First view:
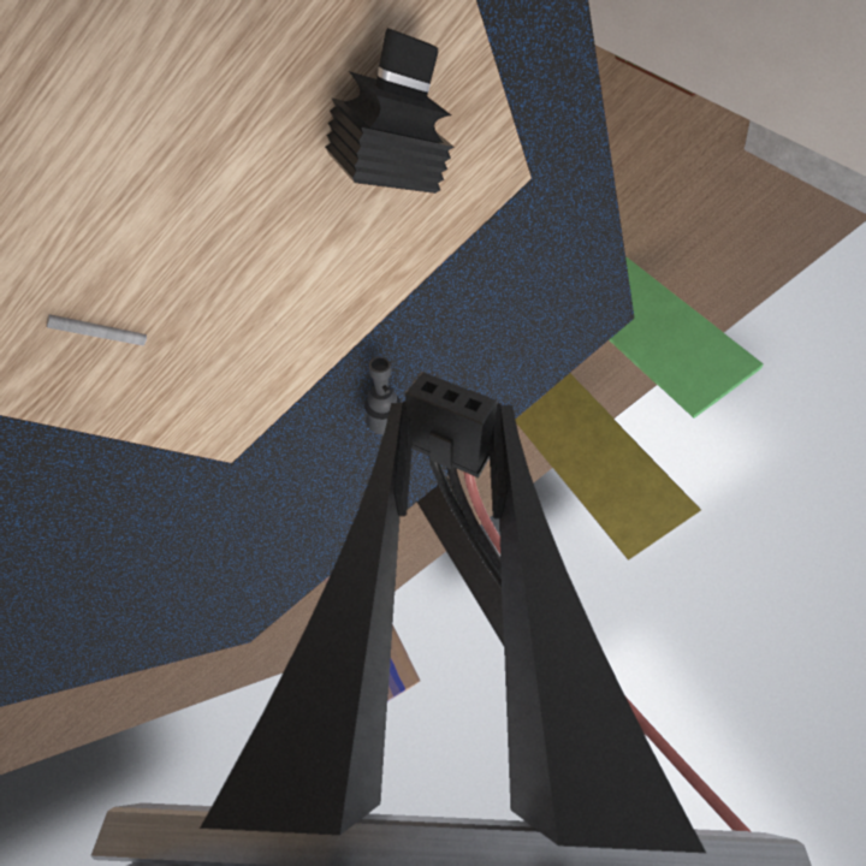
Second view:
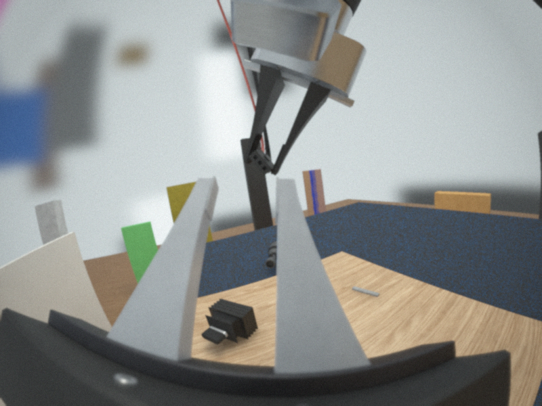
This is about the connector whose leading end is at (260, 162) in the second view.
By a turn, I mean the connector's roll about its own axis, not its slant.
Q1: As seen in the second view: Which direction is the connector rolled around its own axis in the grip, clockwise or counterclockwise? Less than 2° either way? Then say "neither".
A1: Clockwise

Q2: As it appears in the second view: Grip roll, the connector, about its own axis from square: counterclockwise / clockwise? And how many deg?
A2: Clockwise, 27°
